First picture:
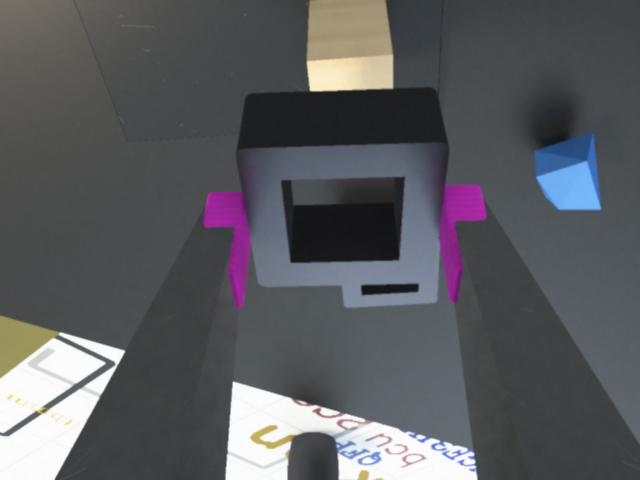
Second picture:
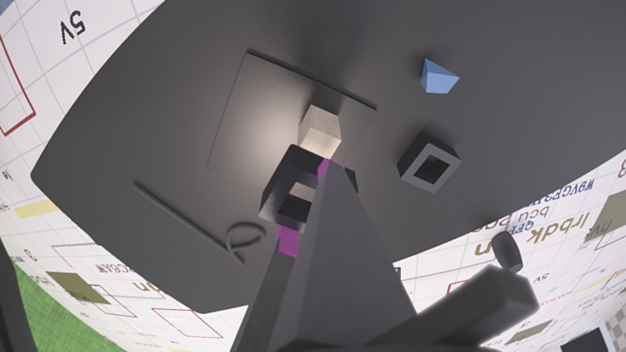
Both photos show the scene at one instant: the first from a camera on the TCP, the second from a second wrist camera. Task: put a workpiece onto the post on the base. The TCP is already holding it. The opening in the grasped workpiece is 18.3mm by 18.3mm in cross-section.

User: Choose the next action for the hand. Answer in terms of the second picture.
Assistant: Roll the workpiece 3 degrees counterclockwise, as seen from its tail end. Shift the workpiece 5.0 mm right. Then slide it straight on.
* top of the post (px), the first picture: x=352, y=95
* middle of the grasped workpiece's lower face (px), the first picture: x=342, y=165
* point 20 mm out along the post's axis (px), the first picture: x=354, y=154
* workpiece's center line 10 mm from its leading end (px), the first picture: x=343, y=204
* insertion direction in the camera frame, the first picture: [0.01, -0.72, 0.70]
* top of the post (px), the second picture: x=318, y=147
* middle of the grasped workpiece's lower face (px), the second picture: x=307, y=183
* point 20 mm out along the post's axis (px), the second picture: x=318, y=171
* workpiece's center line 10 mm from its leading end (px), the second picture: x=307, y=198
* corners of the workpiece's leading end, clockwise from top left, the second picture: x=291, y=142, x=356, y=171, x=321, y=216, x=261, y=193
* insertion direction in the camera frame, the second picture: [0.00, -0.62, 0.78]
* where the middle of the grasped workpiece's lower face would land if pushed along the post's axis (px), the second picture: x=308, y=147
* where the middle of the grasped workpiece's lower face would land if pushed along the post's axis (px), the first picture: x=340, y=77
